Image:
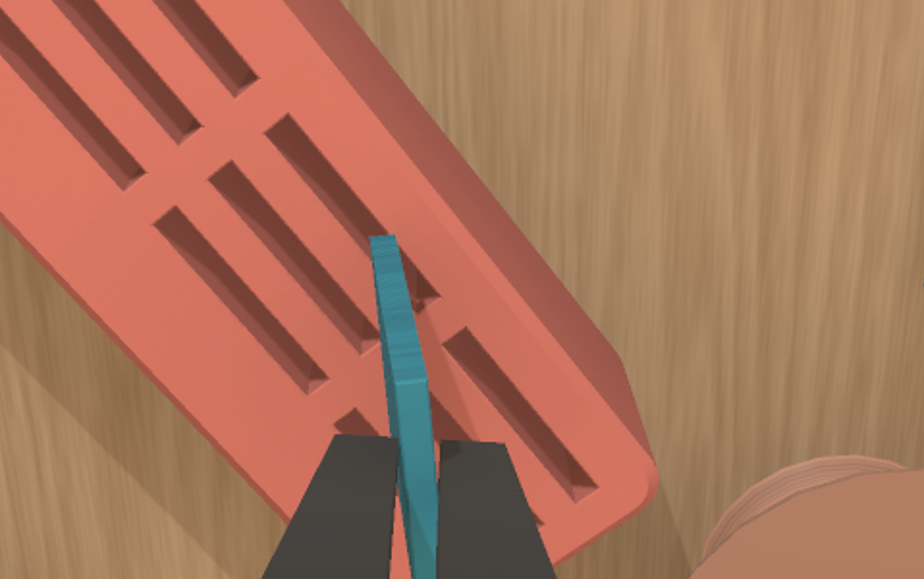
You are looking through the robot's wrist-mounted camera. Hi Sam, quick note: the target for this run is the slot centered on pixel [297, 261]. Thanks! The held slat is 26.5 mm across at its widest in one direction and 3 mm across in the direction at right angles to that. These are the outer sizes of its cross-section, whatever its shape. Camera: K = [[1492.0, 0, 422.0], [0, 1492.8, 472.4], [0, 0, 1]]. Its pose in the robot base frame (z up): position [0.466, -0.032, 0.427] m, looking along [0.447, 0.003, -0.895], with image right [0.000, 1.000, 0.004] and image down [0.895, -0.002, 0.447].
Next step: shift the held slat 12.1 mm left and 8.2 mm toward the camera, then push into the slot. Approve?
No. Swing the held slat's back end 4° left, pivoting on its tip. Twist it 33° counterclockwise, as seen from its back end. Then make that move, and push it straight in.
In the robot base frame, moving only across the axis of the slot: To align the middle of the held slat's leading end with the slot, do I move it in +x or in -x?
-x
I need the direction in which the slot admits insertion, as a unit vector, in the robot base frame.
[0.00, 0.00, -1.00]
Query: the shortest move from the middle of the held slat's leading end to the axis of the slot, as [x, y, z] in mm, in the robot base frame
[-9.8, -10.9, 0.0]
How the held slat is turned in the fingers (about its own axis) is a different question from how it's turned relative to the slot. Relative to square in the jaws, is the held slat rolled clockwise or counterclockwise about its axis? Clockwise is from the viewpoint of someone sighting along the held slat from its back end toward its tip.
counterclockwise
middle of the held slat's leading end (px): [393, 343]
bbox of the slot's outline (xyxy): [207, 161, 383, 356]
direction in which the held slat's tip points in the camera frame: [-0.08, -0.43, 0.90]
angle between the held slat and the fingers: 6°
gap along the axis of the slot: 0.8 mm
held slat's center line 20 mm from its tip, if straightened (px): [390, 414]
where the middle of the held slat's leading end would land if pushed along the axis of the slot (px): [393, 341]
